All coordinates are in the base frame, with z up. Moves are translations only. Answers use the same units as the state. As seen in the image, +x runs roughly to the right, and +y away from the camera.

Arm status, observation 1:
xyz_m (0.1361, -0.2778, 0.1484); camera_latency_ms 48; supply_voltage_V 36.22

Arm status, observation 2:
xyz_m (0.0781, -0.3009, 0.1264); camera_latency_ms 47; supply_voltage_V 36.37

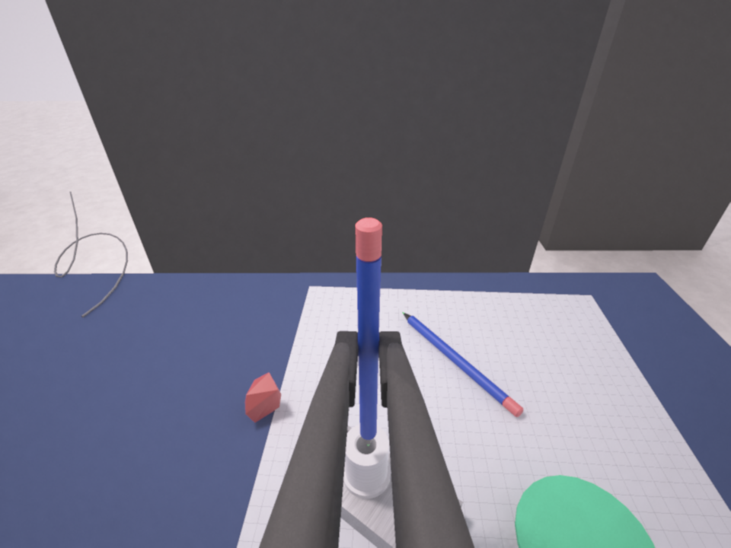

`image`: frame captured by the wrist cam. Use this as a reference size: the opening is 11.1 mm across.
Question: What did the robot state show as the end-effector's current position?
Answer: (0.0781, -0.3009, 0.1264)
